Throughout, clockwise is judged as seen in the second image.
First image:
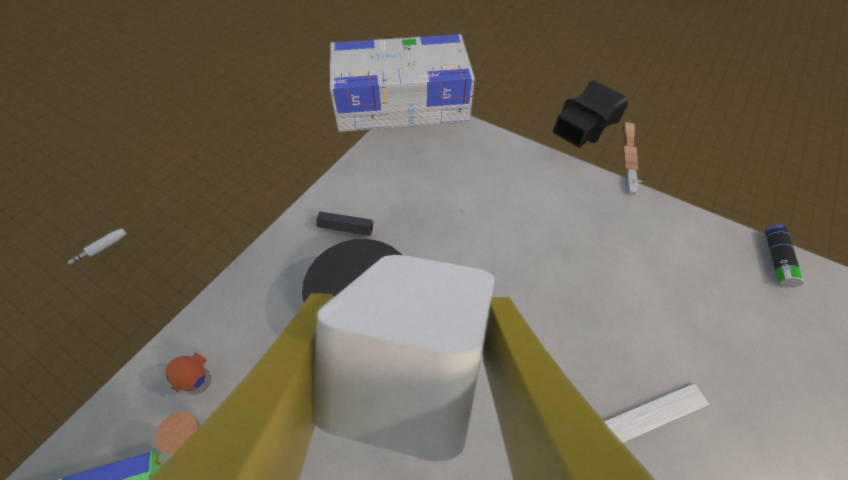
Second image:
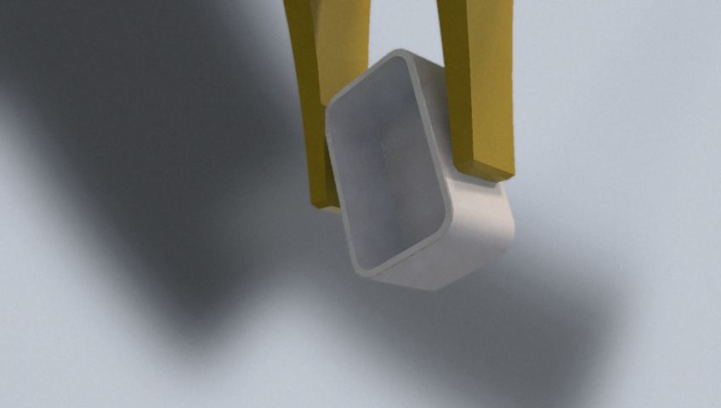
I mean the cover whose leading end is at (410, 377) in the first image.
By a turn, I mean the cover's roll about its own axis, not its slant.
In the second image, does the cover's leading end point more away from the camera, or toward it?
toward
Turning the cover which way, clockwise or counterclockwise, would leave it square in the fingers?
clockwise
